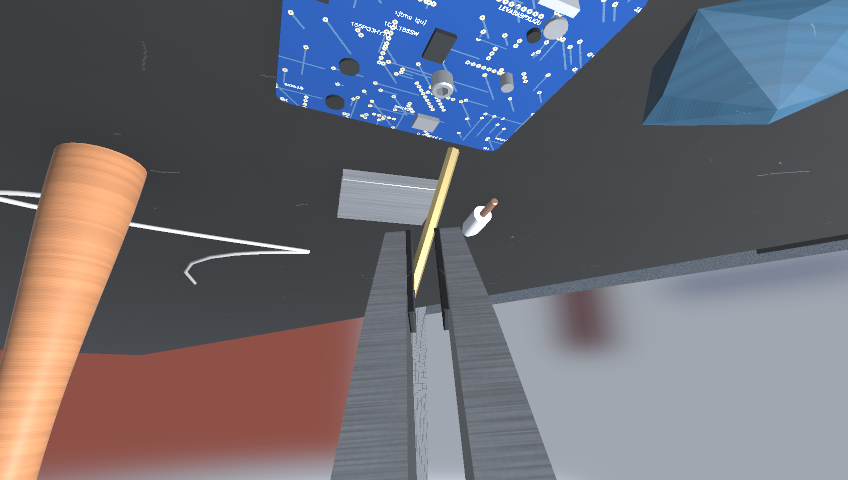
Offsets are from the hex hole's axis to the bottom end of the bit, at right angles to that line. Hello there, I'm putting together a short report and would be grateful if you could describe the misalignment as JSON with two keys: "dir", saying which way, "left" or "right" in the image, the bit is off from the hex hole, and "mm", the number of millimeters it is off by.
{"dir": "right", "mm": 2.9}

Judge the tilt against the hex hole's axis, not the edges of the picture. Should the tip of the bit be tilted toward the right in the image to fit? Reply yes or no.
no

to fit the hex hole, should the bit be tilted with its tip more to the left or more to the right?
left

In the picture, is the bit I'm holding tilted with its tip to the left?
No

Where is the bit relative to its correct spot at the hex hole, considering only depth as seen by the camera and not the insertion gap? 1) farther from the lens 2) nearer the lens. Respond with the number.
1

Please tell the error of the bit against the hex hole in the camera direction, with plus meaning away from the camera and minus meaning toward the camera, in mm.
+0.8 mm

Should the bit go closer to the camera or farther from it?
Closer

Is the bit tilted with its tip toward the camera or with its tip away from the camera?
It's tilted 11° with its tip toward the camera.

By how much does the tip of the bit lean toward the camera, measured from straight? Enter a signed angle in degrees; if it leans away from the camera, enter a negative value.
11°

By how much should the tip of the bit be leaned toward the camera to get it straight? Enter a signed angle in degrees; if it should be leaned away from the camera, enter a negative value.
-11°
